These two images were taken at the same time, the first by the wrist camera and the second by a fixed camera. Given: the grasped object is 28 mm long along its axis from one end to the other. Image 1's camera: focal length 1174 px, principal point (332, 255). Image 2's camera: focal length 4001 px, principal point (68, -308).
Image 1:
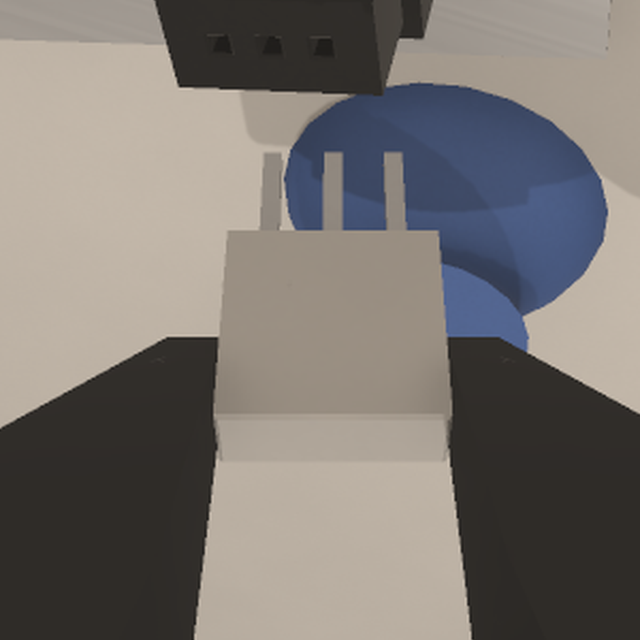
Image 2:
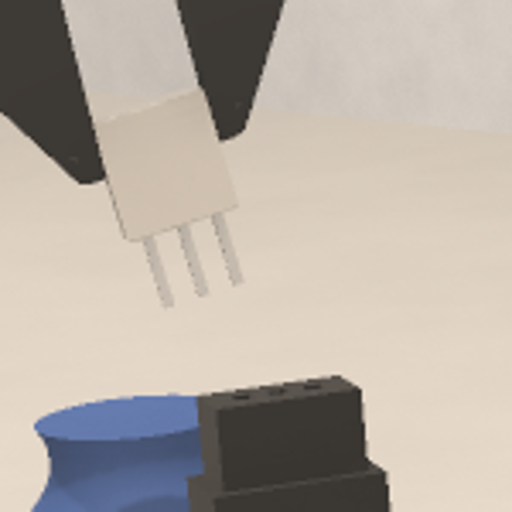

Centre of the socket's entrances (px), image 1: (270, 47)
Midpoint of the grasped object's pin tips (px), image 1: (332, 158)
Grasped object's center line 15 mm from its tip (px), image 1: (332, 297)
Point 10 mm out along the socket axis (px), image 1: (243, 116)
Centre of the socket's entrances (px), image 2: (278, 392)
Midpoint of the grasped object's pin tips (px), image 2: (204, 295)
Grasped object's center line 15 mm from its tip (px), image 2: (172, 192)
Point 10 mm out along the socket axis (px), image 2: (271, 321)
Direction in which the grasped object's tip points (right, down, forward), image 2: [0.30, 0.95, 0.04]
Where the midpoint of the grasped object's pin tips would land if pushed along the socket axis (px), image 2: (214, 401)
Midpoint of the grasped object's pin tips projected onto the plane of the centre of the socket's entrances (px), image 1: (365, 49)
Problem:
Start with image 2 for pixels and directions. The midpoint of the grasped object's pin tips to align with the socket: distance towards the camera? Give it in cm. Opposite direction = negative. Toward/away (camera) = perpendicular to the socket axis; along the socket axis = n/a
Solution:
-0.24
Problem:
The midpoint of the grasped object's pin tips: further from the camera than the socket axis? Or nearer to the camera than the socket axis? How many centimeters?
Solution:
0.24 cm nearer
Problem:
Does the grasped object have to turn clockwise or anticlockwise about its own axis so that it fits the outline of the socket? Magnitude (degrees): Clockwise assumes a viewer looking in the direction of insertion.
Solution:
7° anticlockwise
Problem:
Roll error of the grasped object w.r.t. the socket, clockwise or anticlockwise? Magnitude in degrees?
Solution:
7° clockwise
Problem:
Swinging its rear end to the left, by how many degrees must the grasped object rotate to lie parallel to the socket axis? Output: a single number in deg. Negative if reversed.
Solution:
-12
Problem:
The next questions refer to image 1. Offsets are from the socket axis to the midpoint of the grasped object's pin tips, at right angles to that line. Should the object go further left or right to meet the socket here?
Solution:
left
